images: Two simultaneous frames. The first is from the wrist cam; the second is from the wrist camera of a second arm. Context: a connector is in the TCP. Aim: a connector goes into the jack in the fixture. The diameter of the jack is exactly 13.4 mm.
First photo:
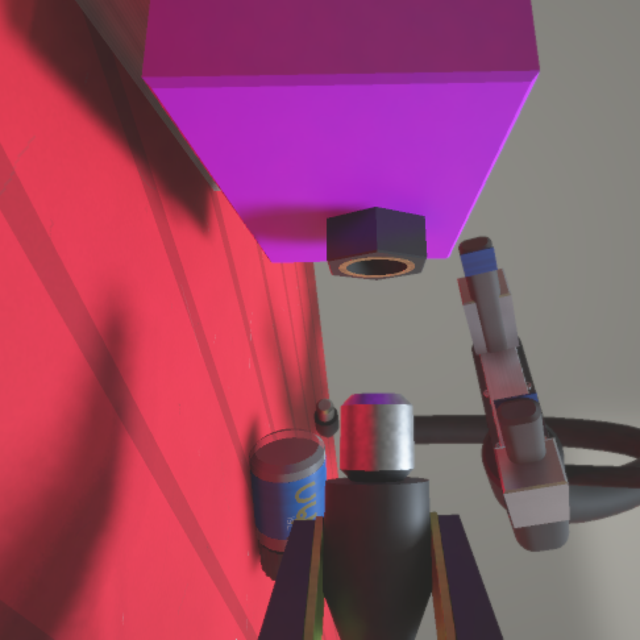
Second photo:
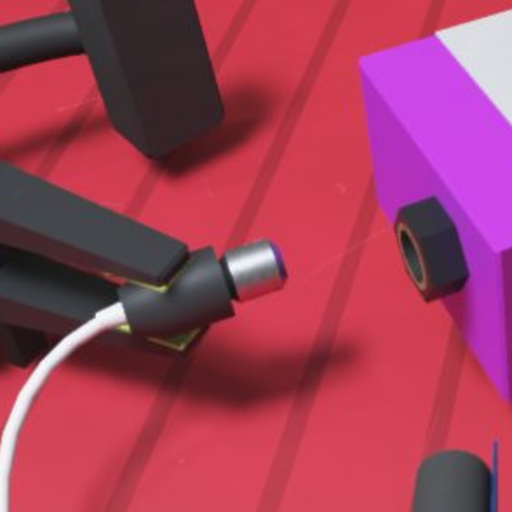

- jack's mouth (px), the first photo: (376, 267)
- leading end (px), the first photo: (376, 394)
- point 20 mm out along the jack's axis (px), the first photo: (379, 360)
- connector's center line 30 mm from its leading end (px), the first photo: (377, 588)
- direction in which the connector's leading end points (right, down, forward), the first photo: [-0.01, -0.95, 0.32]
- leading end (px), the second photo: (281, 260)
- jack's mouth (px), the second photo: (411, 256)
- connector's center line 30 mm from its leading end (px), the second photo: (155, 303)
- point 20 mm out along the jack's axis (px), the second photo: (331, 285)
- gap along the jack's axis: 27 mm
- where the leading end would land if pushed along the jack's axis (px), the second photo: (389, 223)
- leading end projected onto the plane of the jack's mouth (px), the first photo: (372, 248)

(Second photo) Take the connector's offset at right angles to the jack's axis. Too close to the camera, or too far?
Too far.

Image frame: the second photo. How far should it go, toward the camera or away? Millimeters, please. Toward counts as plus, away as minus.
+11 mm

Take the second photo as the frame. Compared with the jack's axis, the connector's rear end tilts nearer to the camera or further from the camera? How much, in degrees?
further, 2.8°

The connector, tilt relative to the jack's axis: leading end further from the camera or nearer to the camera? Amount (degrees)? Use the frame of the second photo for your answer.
nearer, 2.8°

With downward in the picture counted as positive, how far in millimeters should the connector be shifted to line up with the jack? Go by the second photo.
+9 mm

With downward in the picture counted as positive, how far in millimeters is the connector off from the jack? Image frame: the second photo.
-9 mm

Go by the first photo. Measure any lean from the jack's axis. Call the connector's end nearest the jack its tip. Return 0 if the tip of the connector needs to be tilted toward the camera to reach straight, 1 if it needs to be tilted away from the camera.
0

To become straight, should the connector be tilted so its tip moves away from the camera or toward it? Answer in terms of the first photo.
It should be tilted so its tip moves toward the camera.

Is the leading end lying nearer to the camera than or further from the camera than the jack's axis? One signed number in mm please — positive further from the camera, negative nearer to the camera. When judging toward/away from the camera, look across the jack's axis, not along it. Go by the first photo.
-14

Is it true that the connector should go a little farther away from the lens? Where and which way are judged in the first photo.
Yes
